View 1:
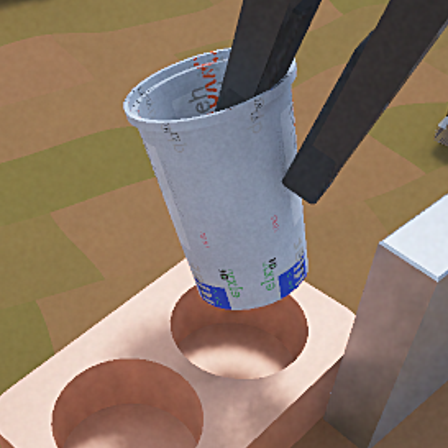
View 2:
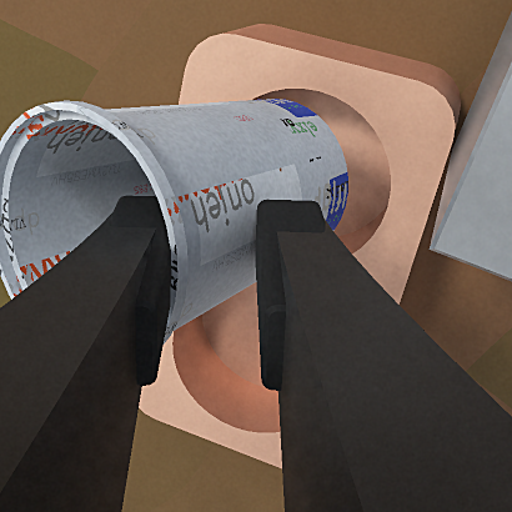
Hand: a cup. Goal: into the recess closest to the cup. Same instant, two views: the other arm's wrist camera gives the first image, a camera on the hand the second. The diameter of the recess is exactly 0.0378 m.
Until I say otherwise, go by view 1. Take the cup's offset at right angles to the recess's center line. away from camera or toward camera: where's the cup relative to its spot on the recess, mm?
away from camera, 4.2 mm
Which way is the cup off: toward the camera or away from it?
Away from the camera, 4.2 mm.
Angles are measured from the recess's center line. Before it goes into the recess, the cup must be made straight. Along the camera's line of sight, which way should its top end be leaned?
Toward the camera
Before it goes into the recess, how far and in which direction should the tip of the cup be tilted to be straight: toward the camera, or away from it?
9° away from the camera
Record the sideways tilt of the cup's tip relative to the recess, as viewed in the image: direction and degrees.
Right, 17°
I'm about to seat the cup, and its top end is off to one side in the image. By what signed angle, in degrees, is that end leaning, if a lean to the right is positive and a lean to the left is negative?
-17°
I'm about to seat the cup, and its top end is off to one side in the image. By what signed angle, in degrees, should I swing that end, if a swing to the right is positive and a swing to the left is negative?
17°
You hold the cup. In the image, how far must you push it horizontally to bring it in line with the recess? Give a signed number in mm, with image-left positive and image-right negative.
+1.6 mm
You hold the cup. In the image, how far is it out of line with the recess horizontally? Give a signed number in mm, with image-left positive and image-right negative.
-1.6 mm
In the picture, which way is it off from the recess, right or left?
right
